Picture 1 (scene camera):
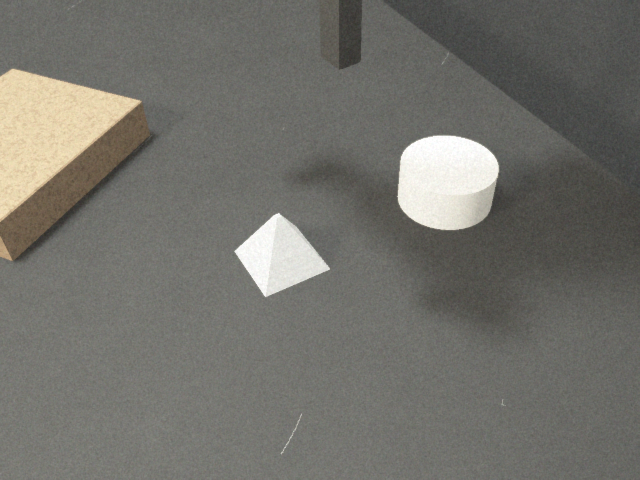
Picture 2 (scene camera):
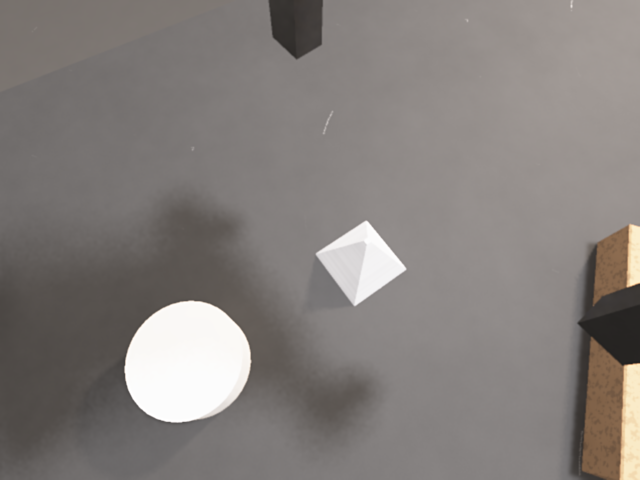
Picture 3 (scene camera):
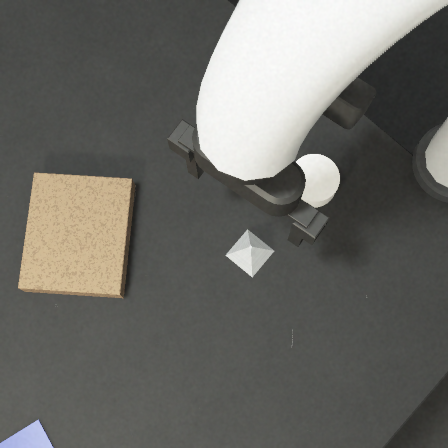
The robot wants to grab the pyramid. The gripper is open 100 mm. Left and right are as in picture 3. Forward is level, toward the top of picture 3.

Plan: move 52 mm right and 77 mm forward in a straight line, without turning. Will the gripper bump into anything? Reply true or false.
false
